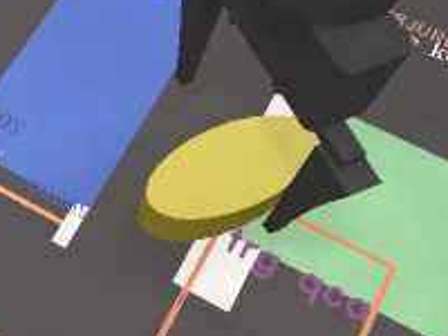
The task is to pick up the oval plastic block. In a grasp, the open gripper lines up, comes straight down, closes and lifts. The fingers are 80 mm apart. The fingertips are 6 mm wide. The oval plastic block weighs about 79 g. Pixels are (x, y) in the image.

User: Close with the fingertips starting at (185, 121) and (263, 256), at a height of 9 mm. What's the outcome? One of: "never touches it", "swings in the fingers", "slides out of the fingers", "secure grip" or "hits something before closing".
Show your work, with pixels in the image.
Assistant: Way in: clear.
The fingers overlap it by 20 mm from their tips.
Width at the pads: 42 mm
Once gripped, the pads press on it head-on.
Weight: about 79 g
Center of mass: (226, 178), 1 mm horizontally from the middle of where it's gripped
The pads can hold that.
Answer: secure grip
